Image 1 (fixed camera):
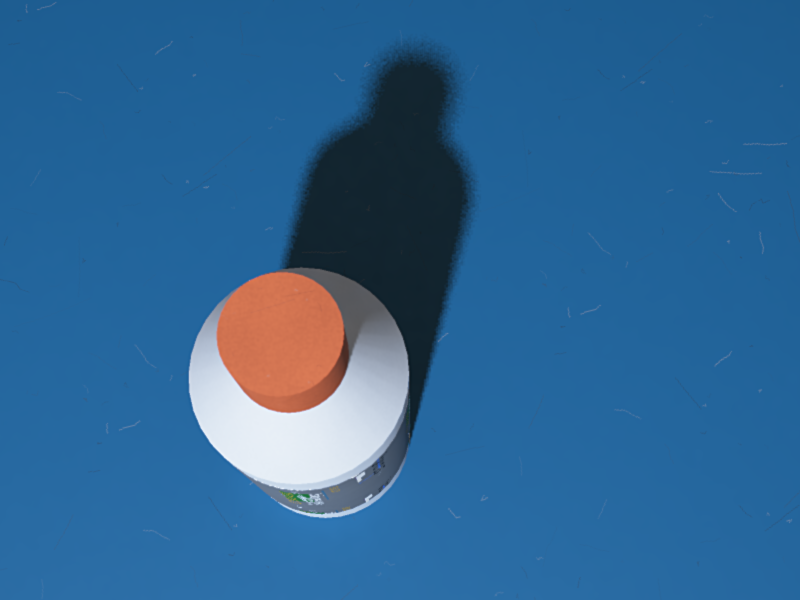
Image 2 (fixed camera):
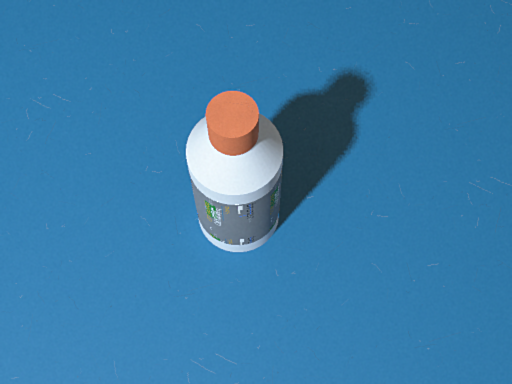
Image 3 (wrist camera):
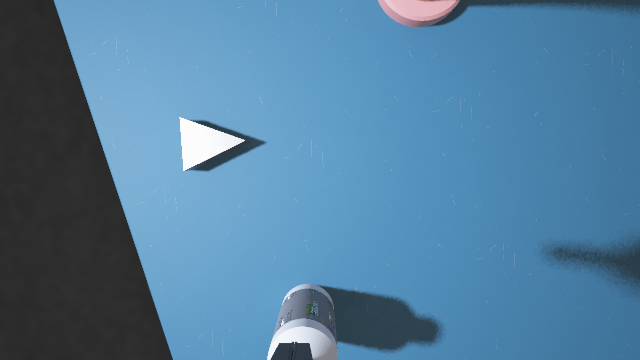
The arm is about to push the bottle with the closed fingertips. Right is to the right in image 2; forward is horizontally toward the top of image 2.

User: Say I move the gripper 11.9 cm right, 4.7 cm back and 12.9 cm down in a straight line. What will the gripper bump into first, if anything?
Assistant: Nothing
